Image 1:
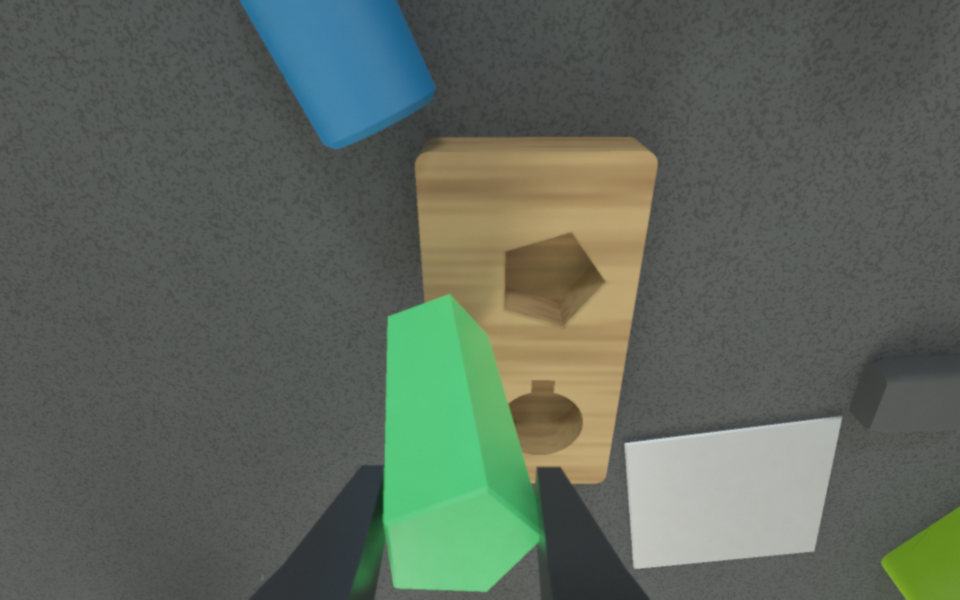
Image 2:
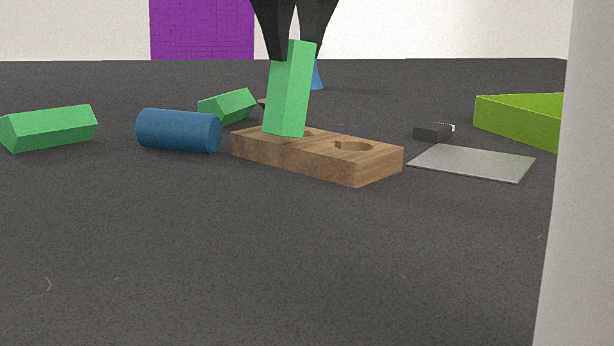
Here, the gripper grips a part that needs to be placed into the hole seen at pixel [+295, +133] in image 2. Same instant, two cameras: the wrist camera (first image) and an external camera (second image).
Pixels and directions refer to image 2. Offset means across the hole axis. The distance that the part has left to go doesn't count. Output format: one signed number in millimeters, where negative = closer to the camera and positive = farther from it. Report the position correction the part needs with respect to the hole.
36
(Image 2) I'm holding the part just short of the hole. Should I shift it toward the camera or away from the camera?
I should shift it away from the camera.
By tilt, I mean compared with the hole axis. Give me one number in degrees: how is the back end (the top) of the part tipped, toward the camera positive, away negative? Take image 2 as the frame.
-7°
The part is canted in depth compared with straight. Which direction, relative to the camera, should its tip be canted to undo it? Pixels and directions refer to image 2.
Away from the camera
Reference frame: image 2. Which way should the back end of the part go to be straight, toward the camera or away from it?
Toward the camera, by 7°.
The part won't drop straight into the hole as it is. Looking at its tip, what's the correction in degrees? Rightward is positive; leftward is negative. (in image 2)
+6°
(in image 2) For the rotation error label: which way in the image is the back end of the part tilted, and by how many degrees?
Right, 6°
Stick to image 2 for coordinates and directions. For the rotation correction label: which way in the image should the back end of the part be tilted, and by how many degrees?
Left, 6°
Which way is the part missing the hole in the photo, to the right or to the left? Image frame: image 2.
It's missing it to the left.
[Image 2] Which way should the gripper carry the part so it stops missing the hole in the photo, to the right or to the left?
It should carry it to the right.
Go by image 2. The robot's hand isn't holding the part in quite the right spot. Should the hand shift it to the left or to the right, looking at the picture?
It should shift it to the right.
